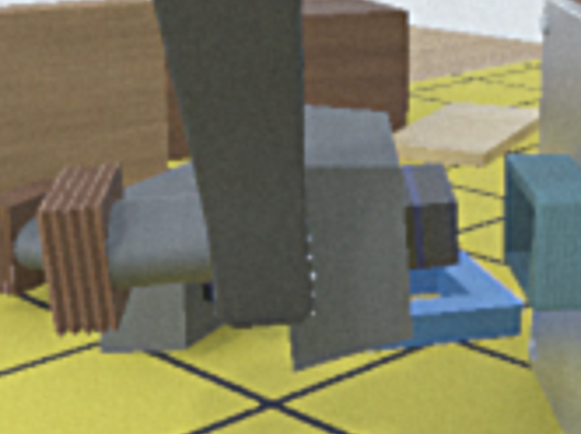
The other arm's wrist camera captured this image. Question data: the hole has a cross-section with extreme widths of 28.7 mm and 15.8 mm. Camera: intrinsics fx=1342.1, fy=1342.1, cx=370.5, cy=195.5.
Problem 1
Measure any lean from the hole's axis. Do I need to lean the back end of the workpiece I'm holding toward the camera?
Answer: Yes.
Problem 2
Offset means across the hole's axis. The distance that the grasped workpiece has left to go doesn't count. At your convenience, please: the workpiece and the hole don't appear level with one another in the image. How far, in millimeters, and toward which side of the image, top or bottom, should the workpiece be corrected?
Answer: Toward the bottom, 3 mm
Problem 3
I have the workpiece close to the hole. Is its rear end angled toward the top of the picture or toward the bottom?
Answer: Bottom
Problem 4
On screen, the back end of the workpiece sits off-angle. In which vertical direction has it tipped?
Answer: Down
